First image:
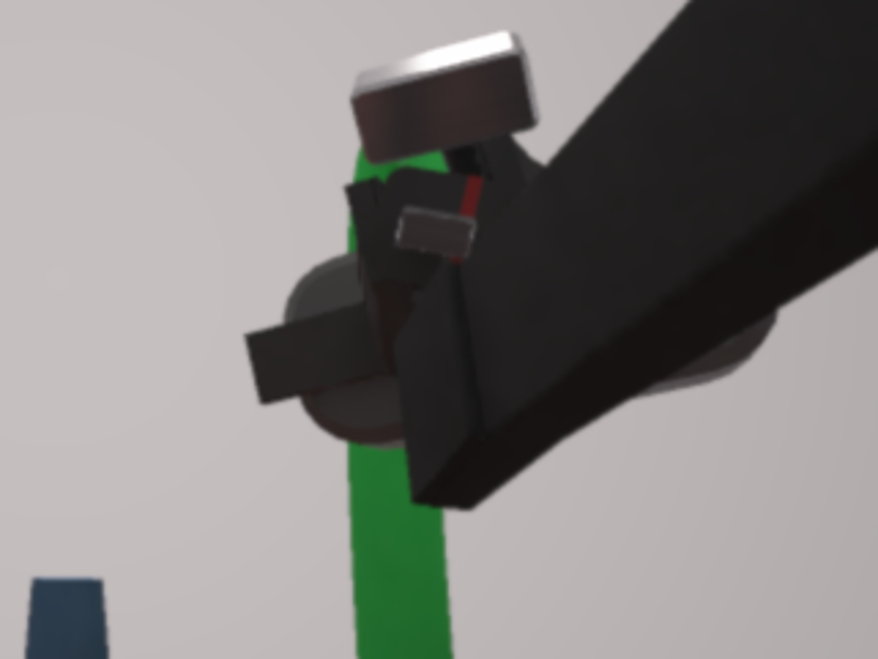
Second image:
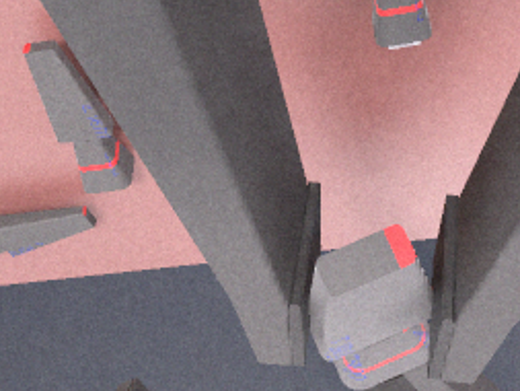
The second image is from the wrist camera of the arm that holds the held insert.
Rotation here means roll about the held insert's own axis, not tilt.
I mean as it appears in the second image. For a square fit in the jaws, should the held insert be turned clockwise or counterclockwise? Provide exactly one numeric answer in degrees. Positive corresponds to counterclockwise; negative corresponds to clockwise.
-29

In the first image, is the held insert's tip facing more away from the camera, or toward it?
Toward

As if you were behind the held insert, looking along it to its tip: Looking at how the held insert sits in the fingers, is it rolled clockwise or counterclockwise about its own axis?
Counterclockwise
